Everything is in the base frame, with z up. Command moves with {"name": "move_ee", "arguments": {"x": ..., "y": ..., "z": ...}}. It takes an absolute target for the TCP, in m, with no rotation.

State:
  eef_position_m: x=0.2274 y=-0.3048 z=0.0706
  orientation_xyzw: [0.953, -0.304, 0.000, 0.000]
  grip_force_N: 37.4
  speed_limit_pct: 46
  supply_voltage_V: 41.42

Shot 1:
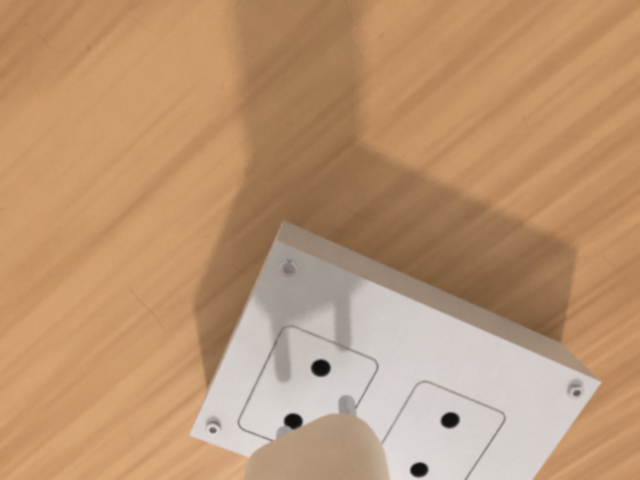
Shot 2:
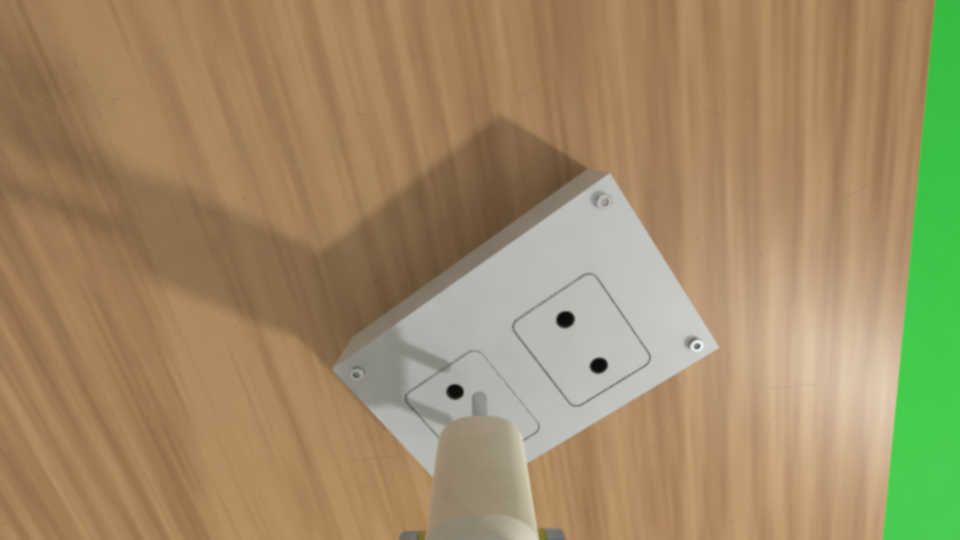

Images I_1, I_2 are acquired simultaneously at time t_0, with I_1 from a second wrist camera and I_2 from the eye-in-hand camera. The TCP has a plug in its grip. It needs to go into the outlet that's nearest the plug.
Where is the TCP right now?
x=0.2274 y=-0.3048 z=0.0706
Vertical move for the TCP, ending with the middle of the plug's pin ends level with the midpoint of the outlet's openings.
{"name": "move_ee", "arguments": {"x": 0.2274, "y": -0.3048, "z": 0.0625}}
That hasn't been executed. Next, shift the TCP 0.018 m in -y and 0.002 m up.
{"name": "move_ee", "arguments": {"x": 0.2274, "y": -0.3228, "z": 0.0726}}
